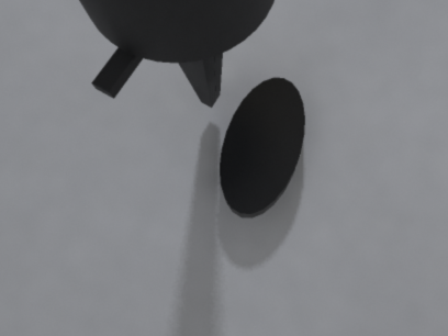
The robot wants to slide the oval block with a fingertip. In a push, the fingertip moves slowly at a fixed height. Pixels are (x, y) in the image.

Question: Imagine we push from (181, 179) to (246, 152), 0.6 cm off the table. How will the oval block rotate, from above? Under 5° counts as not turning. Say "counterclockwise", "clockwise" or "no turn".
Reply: no turn
